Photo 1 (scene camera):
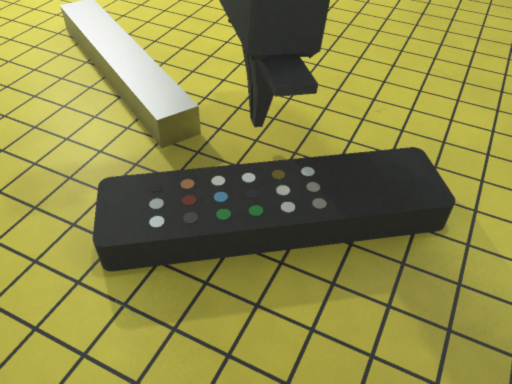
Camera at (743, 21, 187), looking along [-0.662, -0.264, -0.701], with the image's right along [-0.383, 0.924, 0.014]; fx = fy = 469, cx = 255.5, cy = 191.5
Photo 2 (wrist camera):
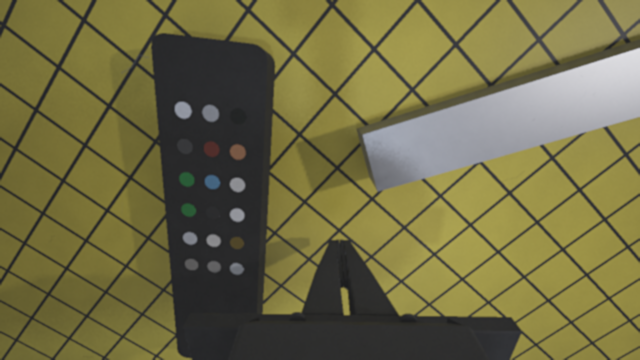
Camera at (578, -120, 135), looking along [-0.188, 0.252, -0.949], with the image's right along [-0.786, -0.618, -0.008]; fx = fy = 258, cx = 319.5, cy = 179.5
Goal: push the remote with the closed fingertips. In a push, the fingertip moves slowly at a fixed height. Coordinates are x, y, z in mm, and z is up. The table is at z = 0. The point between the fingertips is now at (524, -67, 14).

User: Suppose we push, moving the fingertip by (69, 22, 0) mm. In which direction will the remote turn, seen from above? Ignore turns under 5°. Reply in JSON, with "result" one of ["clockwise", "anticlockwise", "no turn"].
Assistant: {"result": "anticlockwise"}

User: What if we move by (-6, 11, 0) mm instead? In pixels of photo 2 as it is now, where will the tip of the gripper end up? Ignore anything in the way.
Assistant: (334, 262)

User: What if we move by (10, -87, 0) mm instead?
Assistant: (448, 96)

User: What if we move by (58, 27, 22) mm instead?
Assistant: (201, 240)
